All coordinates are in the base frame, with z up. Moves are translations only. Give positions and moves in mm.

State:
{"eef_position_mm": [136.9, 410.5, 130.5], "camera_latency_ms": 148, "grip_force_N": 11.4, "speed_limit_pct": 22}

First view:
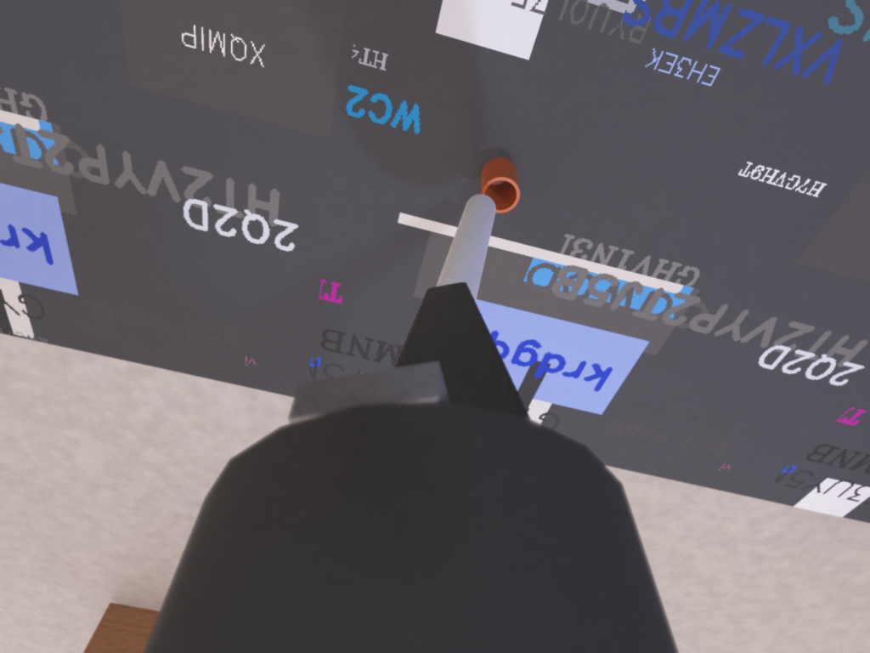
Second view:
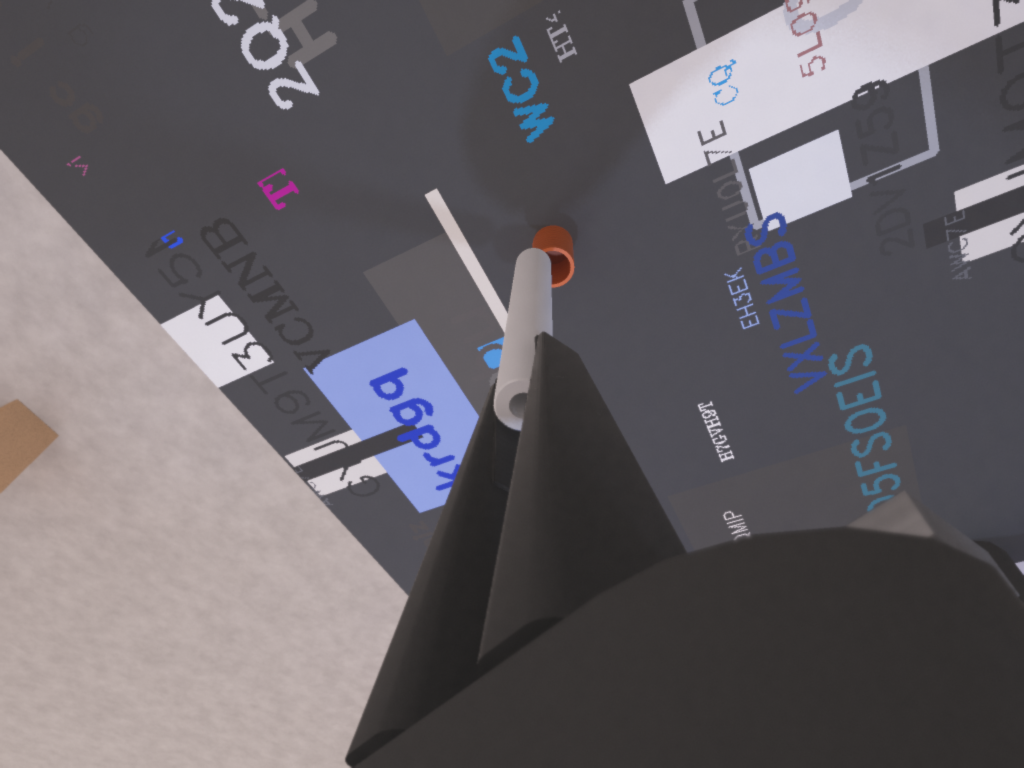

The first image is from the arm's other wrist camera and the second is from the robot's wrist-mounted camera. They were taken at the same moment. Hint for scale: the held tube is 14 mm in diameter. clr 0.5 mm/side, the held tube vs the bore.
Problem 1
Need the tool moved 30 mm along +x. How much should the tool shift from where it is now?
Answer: [30.0, 0.0, 0.0]
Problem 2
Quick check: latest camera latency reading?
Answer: 148 ms
